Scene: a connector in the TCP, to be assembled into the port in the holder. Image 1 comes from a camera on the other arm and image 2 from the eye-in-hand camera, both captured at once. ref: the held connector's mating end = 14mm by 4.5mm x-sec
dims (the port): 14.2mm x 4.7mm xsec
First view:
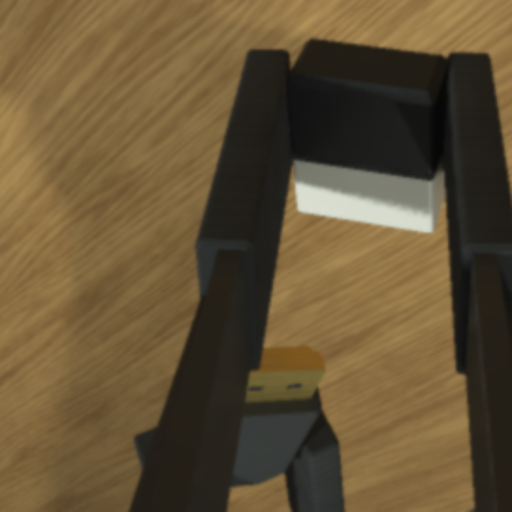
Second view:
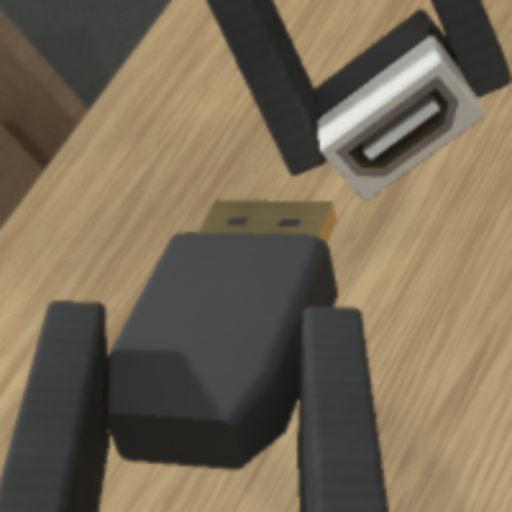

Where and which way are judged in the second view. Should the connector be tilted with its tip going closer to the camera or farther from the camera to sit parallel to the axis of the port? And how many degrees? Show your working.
Tip at (277,215)
30 mm back along its center line: (194,396)
If it were straight, that would be at (281,346)
The difference has a component of 48.9 px farther from the camera
At about 8.87 px/mm, that's 48.9 / 8.87 = 5.5 mm
Its back end leans asin(5.5 / 30) = 11° that way, so its tip points closer to the camera
Final answer: Farther, 11 degrees
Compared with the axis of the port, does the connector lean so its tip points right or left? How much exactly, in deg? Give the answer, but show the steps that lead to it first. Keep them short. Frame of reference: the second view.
Tip at (277,215)
30 mm back along its center line: (194,396)
If it were straight, that would be at (281,346)
The difference has a component of 97.3 px left
At about 10.29 px/mm, that's 97.3 / 10.29 = 9.5 mm
Its back end leans asin(9.5 / 30) = 18° that way, so its tip points right
Final answer: Right, 18 degrees
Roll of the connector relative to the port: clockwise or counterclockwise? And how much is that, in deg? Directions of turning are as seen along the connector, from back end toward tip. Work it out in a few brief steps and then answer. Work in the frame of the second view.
Across its tip, its midline runs from (220,214) to (336,216)
Matched to the port, that would run from (233,238) to (323,191)
So it's rolled about 30° clockwise
Final answer: Clockwise, 30 degrees
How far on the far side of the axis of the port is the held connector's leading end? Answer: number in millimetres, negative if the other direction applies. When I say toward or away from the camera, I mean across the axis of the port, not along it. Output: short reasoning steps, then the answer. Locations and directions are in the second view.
The second view: tip at (277,215), port at (402,133)
The first view: tip at (280,359), port at (373,198)
Let g be the gap along the axis, d the offset away from the second view's camera, and s the offset to the right in the second view
s ≈ -16.3 mm
In the second view it looks 5.5 mm out along the axis: 0.38 g + 0.92 d + 0.11 s = 5.5
In the first view it looks 23.4 mm out along the axis: 0.72 g - 0.68 d - 0.17 s = 23.4
Solving: g = 26.0 mm, d = -2.8 mm
Final answer: -2.8
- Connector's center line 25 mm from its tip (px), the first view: (240,437)
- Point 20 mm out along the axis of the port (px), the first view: (377,293)
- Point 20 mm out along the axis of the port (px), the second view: (417,195)
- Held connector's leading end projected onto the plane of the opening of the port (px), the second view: (274,131)
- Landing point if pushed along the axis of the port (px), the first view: (264,238)
